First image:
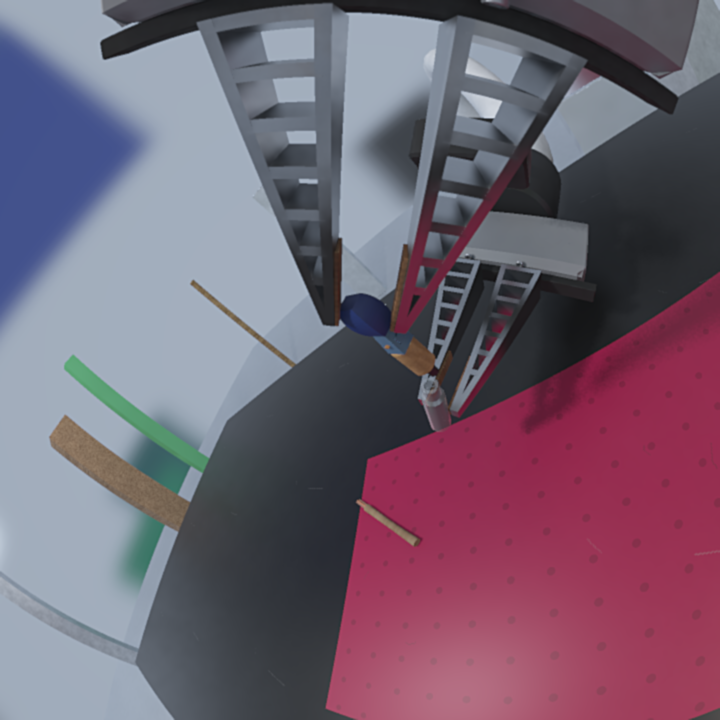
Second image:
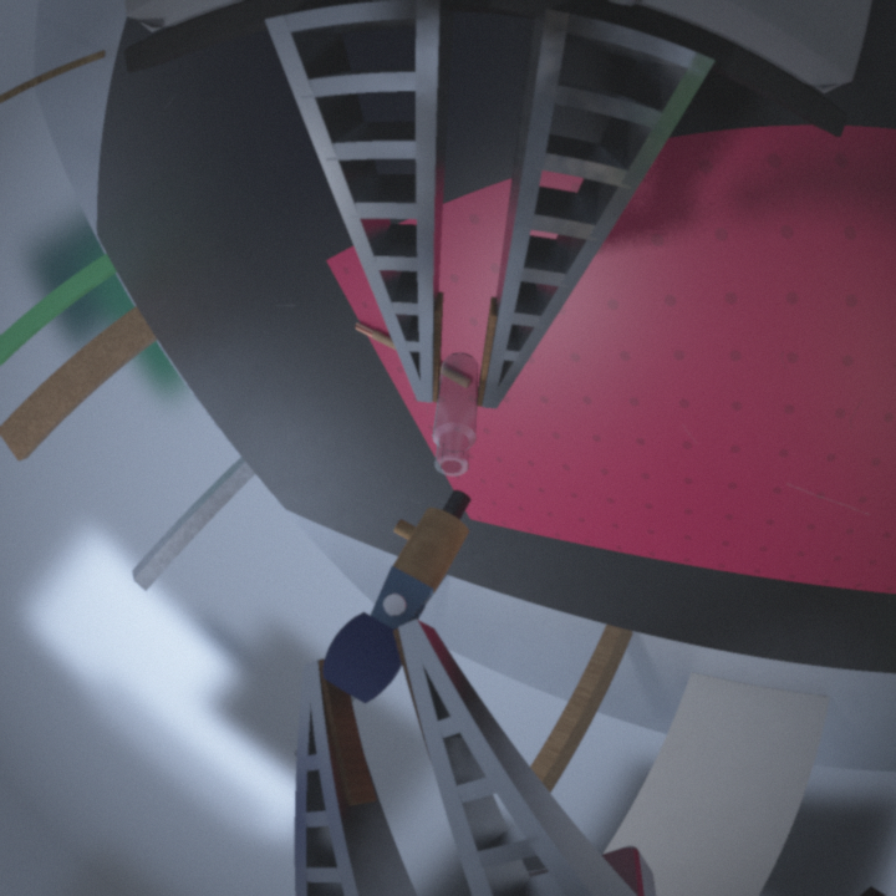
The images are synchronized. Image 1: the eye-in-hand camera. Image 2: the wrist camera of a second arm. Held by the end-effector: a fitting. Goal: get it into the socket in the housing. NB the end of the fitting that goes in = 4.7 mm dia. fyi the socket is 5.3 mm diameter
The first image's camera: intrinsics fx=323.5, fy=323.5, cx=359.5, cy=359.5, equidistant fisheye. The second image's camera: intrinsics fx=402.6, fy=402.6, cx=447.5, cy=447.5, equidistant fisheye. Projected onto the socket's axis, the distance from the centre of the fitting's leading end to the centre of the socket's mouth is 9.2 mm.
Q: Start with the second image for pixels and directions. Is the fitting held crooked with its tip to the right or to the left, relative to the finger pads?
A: Right
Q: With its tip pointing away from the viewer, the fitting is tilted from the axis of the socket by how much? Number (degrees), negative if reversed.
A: -10
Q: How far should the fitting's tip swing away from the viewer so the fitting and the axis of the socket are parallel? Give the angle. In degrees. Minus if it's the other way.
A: +10
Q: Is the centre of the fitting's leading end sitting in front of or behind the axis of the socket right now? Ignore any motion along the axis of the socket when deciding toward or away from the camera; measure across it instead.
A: In front
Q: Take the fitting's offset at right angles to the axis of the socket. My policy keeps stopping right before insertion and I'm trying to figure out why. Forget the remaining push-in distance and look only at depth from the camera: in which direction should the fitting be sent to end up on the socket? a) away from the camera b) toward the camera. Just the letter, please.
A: a
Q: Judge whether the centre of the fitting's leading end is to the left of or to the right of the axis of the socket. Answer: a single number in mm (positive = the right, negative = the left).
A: +3
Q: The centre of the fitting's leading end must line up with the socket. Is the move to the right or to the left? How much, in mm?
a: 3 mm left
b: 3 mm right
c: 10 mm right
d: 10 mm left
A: a
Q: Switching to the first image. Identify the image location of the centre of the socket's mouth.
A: (429, 385)
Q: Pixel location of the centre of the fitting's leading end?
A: (434, 372)
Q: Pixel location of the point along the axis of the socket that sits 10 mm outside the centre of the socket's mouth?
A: (426, 372)
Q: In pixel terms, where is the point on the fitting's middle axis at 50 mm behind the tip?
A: (348, 302)
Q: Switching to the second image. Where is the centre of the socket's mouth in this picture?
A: (451, 467)
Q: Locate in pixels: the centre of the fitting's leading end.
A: (462, 495)
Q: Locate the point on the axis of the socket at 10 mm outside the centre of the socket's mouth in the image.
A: (448, 501)
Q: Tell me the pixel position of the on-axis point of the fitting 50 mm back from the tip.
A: (347, 688)
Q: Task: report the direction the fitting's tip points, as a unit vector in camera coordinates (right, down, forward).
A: [0.48, -0.76, 0.44]
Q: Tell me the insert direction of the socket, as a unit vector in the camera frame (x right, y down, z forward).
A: [0.08, -0.77, 0.64]
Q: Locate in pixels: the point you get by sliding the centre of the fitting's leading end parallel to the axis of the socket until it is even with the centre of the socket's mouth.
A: (464, 463)
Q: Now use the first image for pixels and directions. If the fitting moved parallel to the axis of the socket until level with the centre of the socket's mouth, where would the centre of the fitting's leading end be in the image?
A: (437, 383)
